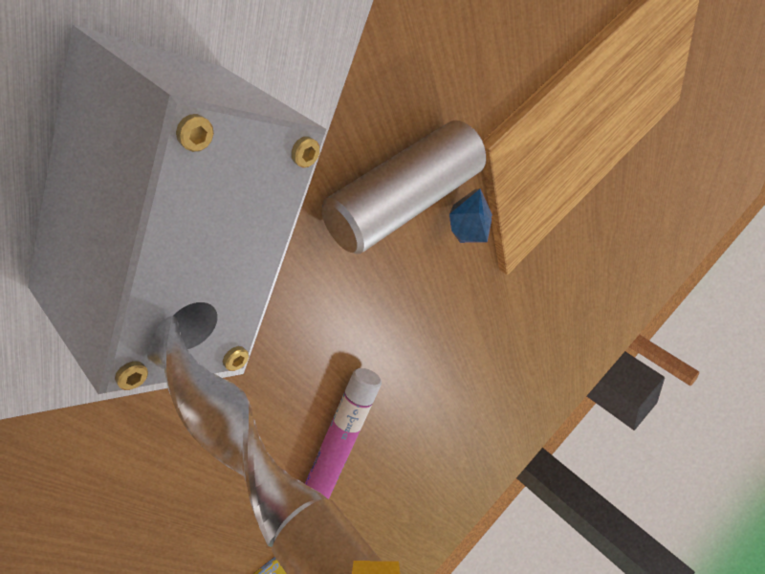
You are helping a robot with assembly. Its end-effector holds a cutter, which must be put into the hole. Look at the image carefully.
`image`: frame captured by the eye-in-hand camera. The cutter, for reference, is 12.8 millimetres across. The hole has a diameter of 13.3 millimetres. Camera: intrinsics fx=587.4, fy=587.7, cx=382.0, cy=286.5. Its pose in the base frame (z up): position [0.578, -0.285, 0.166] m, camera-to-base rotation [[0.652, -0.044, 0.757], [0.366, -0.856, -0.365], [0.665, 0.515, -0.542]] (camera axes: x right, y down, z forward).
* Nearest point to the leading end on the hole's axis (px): (194, 329)
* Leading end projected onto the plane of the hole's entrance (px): (159, 336)
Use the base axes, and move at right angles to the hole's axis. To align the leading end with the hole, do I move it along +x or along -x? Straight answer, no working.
+x
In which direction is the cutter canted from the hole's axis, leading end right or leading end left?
Right
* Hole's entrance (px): (191, 326)
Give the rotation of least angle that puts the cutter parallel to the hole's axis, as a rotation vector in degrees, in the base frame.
[-1, 1, 0]
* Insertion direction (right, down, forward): [-0.66, -0.51, 0.54]
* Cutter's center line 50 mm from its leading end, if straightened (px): (294, 501)
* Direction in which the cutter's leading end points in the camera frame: [-0.64, -0.53, 0.55]
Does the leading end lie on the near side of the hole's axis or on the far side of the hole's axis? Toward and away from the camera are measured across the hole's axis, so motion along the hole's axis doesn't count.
Near side
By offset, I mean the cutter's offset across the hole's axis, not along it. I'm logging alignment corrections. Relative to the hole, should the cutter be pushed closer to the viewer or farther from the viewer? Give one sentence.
It should be pushed farther from the viewer.
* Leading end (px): (162, 339)
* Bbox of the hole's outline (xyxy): [164, 302, 217, 350]
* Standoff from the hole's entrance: 1.4 mm
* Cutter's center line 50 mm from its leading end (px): (288, 506)
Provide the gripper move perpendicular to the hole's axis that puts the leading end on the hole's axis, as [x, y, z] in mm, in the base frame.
[7.4, 1.7, 0.0]
